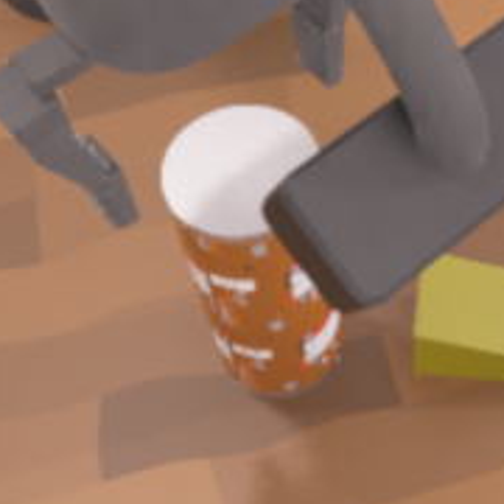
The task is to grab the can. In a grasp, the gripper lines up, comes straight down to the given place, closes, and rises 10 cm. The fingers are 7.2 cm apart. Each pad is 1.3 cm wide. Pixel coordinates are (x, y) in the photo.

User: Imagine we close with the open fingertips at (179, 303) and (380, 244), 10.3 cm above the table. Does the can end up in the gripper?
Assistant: No
